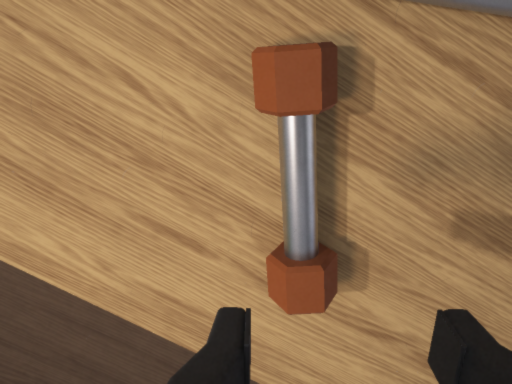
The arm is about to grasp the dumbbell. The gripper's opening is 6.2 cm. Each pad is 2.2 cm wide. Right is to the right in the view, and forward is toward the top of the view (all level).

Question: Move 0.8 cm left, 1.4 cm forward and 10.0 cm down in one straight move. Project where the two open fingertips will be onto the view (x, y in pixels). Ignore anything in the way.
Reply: [240, 192] and [350, 193]

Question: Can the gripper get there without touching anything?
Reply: Yes.

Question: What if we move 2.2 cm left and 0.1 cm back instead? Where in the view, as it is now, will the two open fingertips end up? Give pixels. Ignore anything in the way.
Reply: [187, 335] and [367, 336]
